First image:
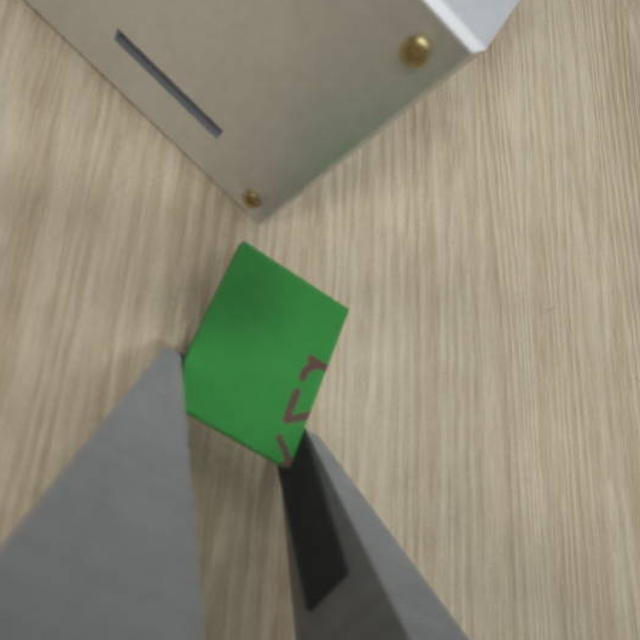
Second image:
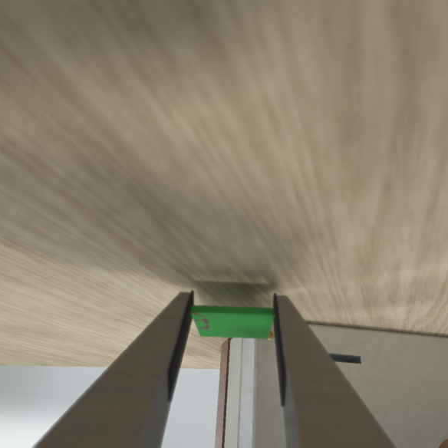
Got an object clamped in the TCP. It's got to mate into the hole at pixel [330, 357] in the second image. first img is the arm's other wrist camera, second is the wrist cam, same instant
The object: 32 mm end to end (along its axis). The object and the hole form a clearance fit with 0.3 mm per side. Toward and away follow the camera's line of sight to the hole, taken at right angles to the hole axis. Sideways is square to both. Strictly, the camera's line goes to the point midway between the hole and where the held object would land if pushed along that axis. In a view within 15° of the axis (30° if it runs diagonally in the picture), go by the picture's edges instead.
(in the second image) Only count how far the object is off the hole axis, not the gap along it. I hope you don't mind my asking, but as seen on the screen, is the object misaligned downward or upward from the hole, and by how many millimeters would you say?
Upward, 21.7 mm
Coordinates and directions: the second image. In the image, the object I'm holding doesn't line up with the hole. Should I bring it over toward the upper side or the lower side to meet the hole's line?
lower
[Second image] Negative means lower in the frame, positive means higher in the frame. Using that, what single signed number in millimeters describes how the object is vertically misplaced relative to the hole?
+21.7 mm
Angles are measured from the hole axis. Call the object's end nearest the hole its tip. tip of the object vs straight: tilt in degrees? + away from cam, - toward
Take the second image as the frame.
+10°
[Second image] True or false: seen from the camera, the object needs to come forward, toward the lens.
False
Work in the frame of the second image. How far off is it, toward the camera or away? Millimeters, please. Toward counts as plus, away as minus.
+33.4 mm
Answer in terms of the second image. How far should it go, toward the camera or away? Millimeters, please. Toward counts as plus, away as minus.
-33.4 mm
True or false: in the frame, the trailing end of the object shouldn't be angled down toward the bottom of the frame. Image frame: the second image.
False
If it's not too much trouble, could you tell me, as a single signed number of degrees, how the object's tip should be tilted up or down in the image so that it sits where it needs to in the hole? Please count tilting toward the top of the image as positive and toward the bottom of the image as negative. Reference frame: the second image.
+7°
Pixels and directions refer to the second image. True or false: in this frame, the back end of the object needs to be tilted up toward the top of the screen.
False
